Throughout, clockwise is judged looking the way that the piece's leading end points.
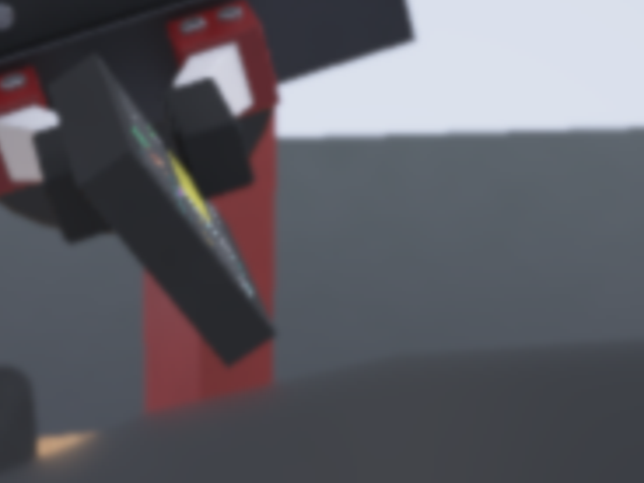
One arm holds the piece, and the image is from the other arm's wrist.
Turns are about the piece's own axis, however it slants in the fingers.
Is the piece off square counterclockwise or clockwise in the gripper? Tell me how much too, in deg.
clockwise, 18.5°
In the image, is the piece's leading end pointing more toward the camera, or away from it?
toward
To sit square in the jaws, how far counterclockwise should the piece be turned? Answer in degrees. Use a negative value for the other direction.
18.5
